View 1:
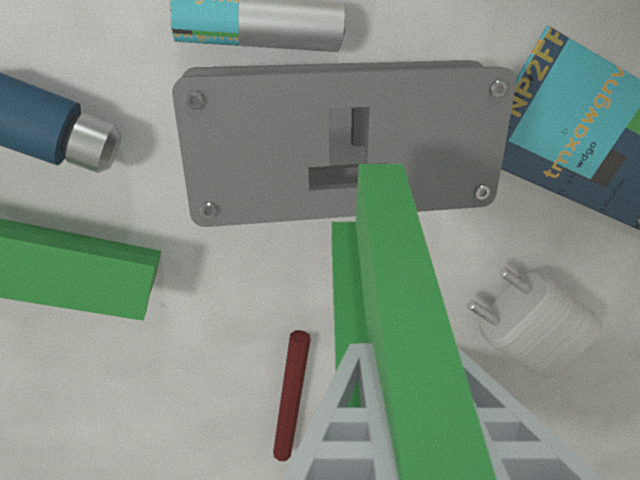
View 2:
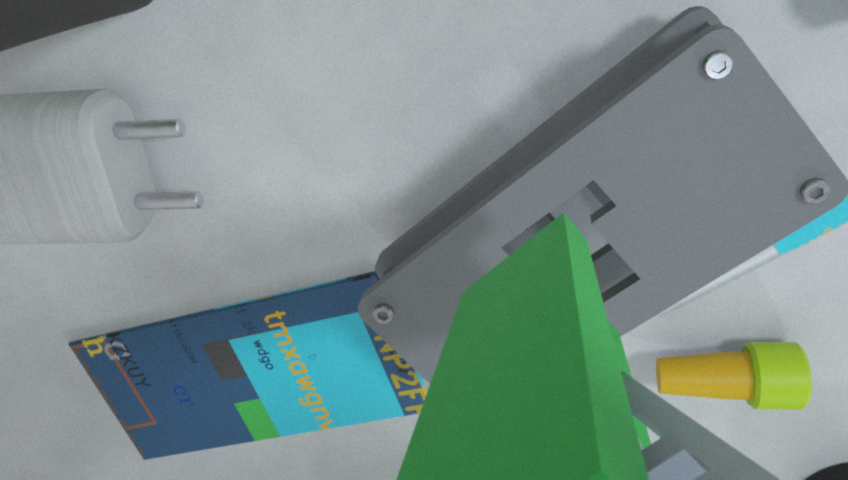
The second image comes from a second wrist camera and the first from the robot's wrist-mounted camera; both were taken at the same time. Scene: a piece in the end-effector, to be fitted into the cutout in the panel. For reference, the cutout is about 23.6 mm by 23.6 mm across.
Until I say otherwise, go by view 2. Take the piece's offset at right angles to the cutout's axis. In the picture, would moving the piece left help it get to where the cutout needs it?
No

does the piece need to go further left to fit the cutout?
no

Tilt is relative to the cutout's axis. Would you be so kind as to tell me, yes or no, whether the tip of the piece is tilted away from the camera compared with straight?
Yes

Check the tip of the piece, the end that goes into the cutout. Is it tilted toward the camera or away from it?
Away from it

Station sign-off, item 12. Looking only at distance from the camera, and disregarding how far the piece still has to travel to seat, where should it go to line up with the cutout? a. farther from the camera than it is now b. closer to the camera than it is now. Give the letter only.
a

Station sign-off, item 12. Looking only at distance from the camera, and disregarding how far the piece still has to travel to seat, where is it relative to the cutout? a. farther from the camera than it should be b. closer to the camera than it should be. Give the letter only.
b

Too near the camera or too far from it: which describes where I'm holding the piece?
Too near the camera.
